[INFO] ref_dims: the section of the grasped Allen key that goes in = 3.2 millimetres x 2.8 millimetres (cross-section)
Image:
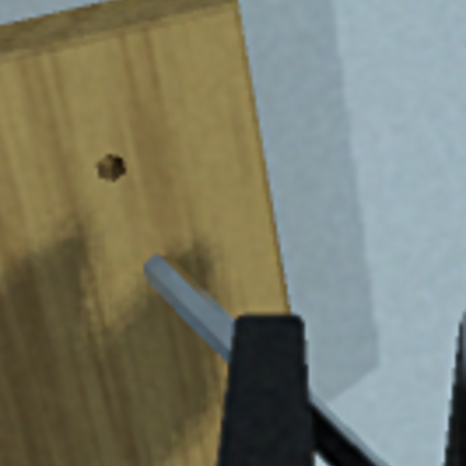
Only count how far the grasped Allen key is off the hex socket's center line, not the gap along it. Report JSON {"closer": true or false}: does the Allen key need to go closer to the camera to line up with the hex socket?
{"closer": false}

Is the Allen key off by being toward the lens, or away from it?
Toward the lens, 0.7 mm.

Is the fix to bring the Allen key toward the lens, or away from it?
Away from the lens, 0.7 mm.

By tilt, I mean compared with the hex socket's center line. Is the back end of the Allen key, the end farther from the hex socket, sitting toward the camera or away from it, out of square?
Toward the camera

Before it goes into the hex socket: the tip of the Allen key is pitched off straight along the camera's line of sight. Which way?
Away from the lens

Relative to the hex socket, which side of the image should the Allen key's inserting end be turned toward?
Right

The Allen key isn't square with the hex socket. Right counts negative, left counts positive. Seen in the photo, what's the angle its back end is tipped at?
-15°

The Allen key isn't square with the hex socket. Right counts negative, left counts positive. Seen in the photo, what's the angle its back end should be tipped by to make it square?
15°

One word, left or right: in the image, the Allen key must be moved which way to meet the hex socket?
left

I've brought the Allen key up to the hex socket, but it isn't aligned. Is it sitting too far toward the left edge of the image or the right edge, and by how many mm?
The right edge, 1.7 mm
